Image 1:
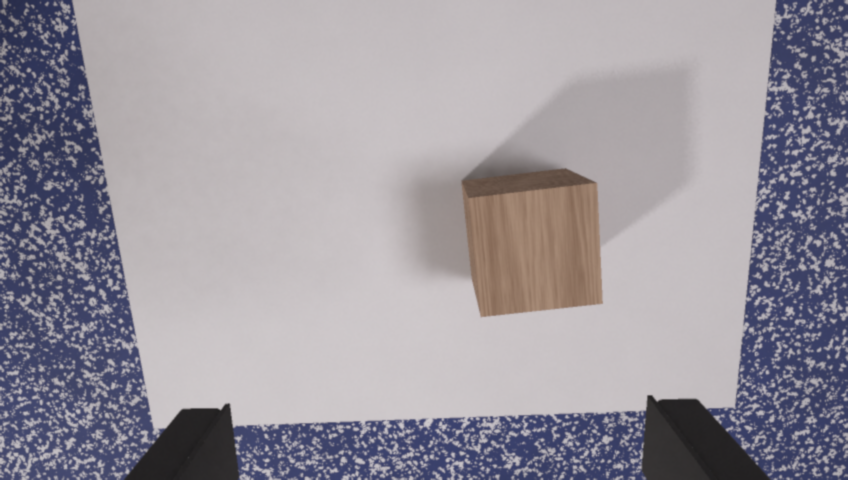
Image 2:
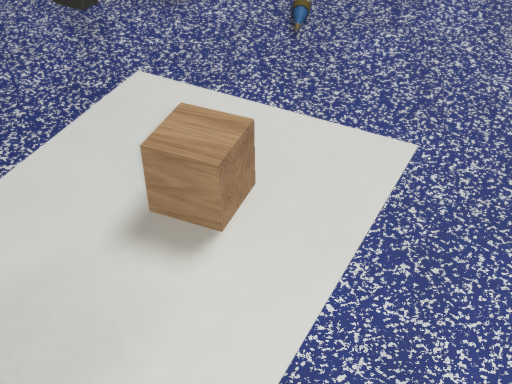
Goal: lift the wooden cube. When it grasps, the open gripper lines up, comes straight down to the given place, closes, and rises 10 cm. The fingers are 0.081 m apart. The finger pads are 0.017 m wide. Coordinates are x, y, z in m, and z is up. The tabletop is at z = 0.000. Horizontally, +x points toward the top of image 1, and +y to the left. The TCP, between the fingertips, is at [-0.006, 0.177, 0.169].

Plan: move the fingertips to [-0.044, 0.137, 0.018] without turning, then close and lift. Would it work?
No

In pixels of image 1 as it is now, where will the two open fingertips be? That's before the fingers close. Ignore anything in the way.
[432, 322] and [600, 318]

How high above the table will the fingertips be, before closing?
0.018 m
